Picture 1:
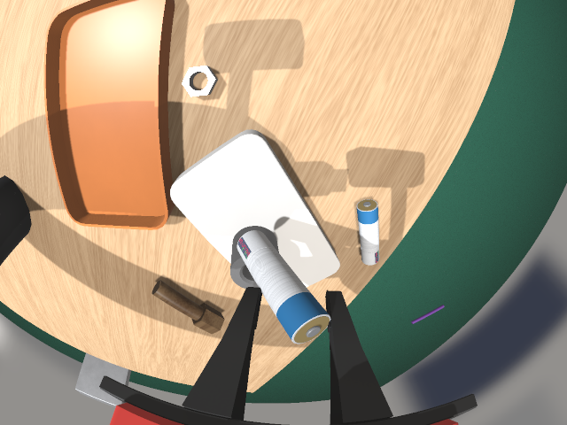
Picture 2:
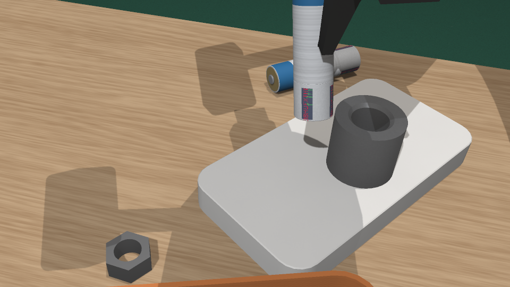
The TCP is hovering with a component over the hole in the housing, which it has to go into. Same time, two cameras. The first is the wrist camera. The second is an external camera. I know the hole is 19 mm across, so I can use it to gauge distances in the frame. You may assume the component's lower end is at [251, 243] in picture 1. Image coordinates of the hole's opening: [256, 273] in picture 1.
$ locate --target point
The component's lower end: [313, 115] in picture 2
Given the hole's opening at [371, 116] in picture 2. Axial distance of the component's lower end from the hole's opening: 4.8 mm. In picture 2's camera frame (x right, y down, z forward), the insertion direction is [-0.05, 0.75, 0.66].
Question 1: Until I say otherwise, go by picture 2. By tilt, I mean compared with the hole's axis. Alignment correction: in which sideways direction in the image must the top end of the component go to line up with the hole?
Right
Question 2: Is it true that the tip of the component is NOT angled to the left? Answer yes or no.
yes
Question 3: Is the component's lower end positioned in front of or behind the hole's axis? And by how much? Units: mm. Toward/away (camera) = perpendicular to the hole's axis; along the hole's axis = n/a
in front, 13.6 mm
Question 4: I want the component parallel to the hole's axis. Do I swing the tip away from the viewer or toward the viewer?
away
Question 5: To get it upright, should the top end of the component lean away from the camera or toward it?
toward
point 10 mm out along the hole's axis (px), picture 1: [256, 284]
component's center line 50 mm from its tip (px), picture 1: [293, 305]
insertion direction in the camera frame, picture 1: [-0.15, -0.49, 0.86]
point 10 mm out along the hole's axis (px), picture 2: [375, 100]
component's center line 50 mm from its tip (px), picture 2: [313, 6]
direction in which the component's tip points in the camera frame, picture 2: [0.04, 0.93, 0.38]
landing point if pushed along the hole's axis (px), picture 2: [312, 123]
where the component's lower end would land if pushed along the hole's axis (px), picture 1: [251, 238]
